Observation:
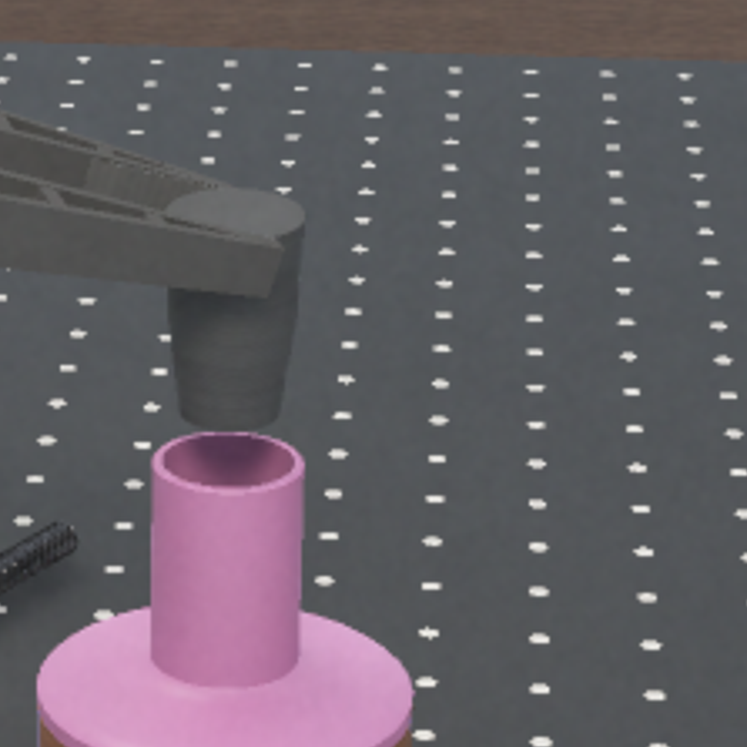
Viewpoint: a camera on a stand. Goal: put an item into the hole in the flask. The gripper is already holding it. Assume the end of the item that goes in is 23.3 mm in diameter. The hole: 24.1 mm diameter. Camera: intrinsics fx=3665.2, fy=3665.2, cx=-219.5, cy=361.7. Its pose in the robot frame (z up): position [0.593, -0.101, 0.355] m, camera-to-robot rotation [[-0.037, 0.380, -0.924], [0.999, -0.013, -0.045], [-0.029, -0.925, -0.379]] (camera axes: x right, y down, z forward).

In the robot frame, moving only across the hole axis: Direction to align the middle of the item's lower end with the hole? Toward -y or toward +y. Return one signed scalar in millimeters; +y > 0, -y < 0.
-0.2
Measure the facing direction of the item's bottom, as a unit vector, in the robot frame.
[-0.04, -0.01, -1.00]
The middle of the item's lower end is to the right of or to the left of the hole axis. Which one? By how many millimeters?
0.0 mm
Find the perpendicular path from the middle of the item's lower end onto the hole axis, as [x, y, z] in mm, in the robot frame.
[1.5, -0.2, 0.0]
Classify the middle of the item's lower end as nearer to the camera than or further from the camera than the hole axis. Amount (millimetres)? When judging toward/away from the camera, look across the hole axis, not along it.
1.5 mm further
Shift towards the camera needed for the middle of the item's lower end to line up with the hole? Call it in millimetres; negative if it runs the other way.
1.5
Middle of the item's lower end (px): x=229, y=410
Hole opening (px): x=228, y=460
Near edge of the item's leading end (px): x=228, y=432
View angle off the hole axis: 66°
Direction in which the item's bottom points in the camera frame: [0.02, 0.91, 0.41]
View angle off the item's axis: 65°
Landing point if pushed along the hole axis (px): x=228, y=457
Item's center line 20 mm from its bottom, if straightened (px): x=231, y=308
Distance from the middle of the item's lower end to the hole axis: 1.5 mm
